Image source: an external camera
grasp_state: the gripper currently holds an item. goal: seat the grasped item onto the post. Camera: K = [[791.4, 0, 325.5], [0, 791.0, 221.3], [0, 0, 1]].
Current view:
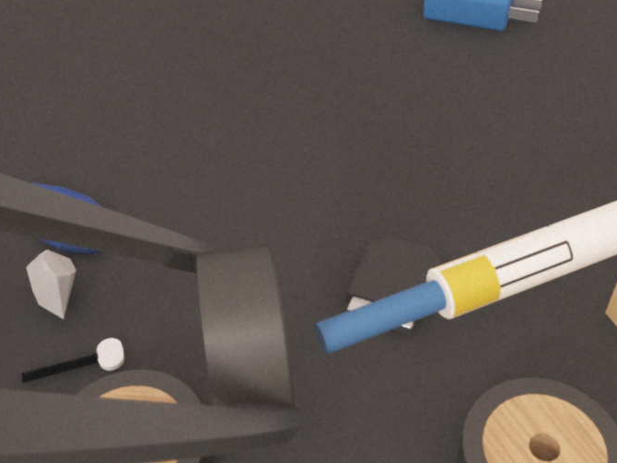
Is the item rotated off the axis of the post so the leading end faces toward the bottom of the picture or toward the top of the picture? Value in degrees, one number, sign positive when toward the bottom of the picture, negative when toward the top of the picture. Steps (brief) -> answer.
Leading end at [282, 334]
10 mm back along its center line: [246, 340]
If it were straight, that would be at [248, 347]
The difference has a component of 7.5 px toward the top of the picture
At about 3.7 px/mm, that's 7.5 / 3.7 = 2.0 mm
Its tail end leans asin(2.0 / 10) = 12° that way, so its leading end points toward the bottom of the picture
Final answer: 12
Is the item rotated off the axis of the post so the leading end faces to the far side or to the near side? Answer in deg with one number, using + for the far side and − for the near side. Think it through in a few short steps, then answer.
If it were straight, the item would be seen about 80° from end-on
It's seen about 88° from end-on
Its tail end leans 88 - 80 = 8° to the far side, so its leading end points to the near side
Final answer: -8
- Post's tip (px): [320, 339]
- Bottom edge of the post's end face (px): [326, 354]
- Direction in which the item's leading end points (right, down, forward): [0.98, -0.13, 0.12]
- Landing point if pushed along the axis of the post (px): [314, 323]
